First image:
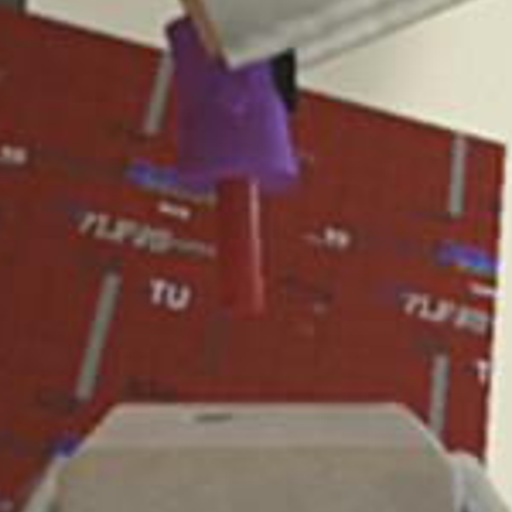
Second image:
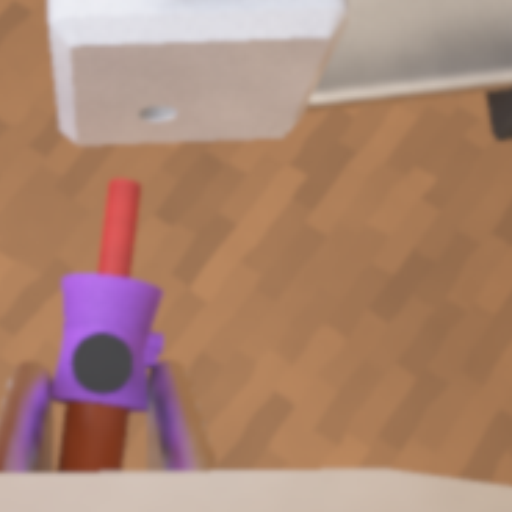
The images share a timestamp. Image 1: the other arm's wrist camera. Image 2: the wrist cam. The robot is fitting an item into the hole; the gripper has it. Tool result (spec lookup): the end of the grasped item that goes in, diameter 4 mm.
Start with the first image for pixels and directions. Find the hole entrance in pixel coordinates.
x=210, y=417
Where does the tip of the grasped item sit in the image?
x=241, y=311
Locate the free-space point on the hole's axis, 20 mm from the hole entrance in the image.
x=206, y=198
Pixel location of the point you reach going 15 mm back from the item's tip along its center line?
x=233, y=153
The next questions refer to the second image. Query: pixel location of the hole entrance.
x=157, y=113
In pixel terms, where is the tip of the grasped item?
x=125, y=183
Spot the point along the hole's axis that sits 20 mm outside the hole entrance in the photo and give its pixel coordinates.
x=166, y=274
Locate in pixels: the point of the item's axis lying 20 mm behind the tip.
x=104, y=349
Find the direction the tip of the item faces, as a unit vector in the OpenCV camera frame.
[0.12, -0.99, 0.07]
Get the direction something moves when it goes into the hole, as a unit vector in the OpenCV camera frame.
[-0.05, -0.99, 0.10]
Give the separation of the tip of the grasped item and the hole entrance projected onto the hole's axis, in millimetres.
10
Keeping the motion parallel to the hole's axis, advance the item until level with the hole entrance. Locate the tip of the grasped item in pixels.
x=121, y=105
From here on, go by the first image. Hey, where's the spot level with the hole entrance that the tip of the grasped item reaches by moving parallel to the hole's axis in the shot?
x=242, y=411
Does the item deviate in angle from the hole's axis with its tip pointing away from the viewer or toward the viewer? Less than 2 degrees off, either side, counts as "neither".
Toward
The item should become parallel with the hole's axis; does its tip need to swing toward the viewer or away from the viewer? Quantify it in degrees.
10 degrees away
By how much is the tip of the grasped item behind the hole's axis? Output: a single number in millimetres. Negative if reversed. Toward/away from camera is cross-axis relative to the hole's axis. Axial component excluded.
4
